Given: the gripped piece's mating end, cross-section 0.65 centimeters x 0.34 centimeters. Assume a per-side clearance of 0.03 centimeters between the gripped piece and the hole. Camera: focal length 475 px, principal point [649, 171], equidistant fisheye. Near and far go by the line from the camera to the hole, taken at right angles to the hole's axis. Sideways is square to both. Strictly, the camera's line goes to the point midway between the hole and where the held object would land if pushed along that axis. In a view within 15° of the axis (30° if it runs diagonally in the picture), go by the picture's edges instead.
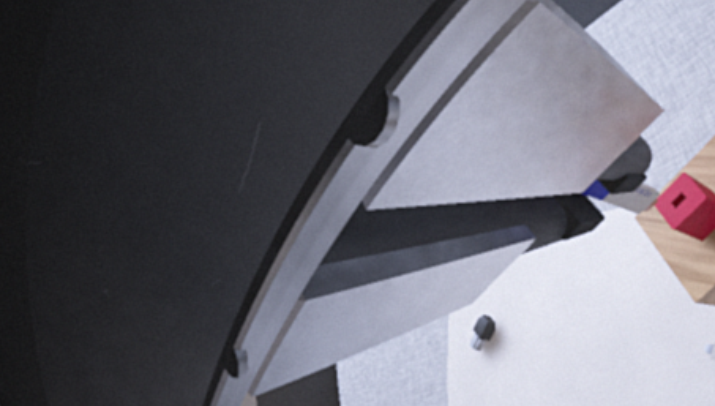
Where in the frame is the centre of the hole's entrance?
[678, 200]

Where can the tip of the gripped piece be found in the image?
[652, 204]

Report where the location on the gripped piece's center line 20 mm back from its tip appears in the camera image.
[631, 195]

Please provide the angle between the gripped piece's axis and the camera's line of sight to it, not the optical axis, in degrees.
24 degrees

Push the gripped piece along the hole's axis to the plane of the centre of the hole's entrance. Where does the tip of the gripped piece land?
[681, 218]

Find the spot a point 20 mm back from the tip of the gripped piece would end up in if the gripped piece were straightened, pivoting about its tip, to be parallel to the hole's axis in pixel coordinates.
[624, 190]

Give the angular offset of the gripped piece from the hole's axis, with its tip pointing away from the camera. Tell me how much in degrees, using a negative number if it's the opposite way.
11

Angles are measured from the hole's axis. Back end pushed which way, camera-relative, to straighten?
Away from the camera.

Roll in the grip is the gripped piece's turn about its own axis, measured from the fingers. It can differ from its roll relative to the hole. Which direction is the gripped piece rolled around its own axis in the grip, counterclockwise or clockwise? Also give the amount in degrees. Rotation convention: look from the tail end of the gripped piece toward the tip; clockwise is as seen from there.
Unclear from this view: somewhere between 15 degrees clockwise and 16 degrees counterclockwise. A closer look or another angle would help.

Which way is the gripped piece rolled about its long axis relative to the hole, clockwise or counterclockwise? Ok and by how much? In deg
Unclear from this view: probably between 5 degrees clockwise and 26 degrees counterclockwise. A closer look or another angle would help.

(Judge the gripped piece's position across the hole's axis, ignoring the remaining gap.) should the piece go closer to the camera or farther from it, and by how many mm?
farther from the camera, 5.7 mm

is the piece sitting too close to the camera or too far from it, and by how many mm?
too close to the camera, 5.7 mm
